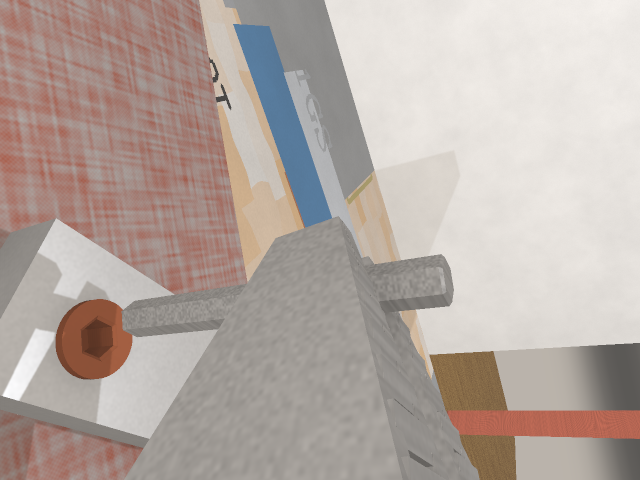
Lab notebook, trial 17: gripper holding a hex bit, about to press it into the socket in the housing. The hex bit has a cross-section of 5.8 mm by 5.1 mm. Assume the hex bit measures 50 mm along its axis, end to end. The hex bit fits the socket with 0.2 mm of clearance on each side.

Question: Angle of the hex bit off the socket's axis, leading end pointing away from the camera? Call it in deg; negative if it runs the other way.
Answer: 0

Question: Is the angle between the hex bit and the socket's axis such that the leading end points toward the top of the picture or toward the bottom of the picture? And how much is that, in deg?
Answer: 0 degrees

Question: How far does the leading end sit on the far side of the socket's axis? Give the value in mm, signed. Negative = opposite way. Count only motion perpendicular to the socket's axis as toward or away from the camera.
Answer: 1

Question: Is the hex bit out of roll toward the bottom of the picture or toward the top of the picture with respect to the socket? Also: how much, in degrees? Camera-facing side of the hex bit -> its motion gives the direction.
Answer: Up, 1 degree

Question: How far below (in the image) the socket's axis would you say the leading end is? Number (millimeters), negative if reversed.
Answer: -2

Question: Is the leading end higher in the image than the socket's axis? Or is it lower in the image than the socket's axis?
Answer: Higher

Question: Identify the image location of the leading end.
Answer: (134, 319)

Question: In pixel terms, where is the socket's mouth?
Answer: (100, 338)

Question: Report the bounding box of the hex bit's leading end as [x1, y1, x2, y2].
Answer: [120, 302, 147, 336]

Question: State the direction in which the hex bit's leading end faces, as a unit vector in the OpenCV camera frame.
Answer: [-0.88, 0.17, 0.44]

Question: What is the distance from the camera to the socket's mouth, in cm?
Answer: 8.2 cm

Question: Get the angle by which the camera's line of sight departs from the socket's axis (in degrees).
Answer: 36 degrees

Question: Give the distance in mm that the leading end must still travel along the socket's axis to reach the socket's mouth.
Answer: 7 mm

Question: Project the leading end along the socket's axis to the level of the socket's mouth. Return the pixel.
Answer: (107, 322)
